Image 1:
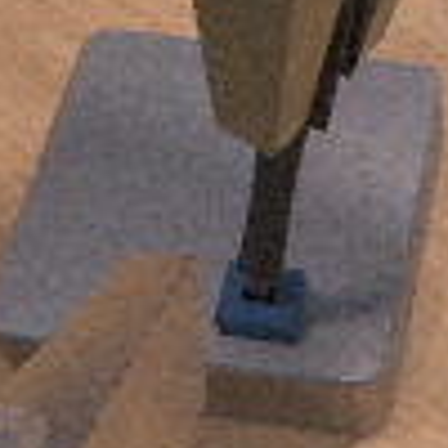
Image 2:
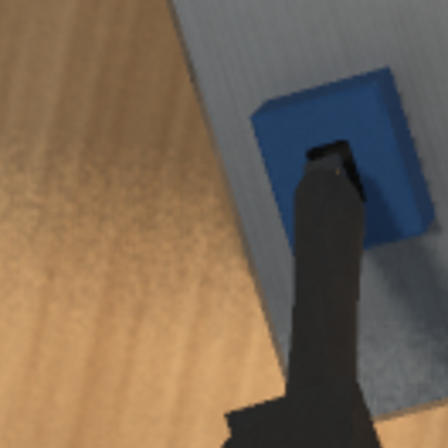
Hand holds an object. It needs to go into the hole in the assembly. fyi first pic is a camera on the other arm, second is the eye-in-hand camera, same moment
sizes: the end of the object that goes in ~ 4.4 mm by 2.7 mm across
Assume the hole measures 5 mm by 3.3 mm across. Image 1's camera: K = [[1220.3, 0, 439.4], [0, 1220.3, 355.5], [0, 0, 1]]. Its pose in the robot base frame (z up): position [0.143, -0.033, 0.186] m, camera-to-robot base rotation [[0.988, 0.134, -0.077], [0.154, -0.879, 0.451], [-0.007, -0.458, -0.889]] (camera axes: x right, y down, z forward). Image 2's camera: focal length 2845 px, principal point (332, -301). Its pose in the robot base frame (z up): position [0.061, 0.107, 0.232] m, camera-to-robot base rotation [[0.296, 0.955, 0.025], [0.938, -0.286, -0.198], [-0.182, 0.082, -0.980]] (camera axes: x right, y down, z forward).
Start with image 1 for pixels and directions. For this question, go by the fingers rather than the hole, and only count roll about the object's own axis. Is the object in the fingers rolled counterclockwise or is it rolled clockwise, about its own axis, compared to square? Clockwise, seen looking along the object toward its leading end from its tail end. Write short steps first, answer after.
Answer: Across its leading end, its midline runs from (242, 282) to (271, 289)
Square in the fingers, that would run from (244, 279) to (269, 293)
So it's rolled about 21° counterclockwise
Answer: Counterclockwise
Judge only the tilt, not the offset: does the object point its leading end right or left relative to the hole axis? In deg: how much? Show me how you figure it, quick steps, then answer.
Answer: Leading end at (256, 286)
20 mm back along its center line: (270, 204)
If it were straight, that would be at (236, 211)
The difference has a component of 34.8 px right
At about 7.4 px/mm, that's 34.8 / 7.4 = 4.7 mm
Its tail end leans asin(4.7 / 20) = 14° that way, so its leading end points left
Answer: Left, 14°
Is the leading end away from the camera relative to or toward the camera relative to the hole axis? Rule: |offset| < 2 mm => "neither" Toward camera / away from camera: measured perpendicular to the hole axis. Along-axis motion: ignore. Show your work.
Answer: Image 1: leading end at (256, 286), hole at (258, 292)
Image 2: leading end at (330, 183), hole at (335, 176)
Let g be the gap along the axis, d the offset away from image 1's camera, and s the offset to the right in image 1
s ≈ 0.0 mm
In image 1 it looks 1.0 mm out along the axis: 0.52 g + 0.85 d = 1.0
In image 2 it looks 0.6 mm out along the axis: 0.3 g - 0.94 d + 0.18 s = 0.6
Solving: g = 1.9 mm, d = 0.0 mm
Answer: neither
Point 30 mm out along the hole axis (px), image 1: (226, 176)
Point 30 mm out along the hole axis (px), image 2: (252, 291)
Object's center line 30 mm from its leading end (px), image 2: (322, 378)
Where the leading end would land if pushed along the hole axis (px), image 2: (335, 176)
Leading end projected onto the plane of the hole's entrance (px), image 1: (258, 293)
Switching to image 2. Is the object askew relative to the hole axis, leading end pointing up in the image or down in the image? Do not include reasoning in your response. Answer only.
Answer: Up
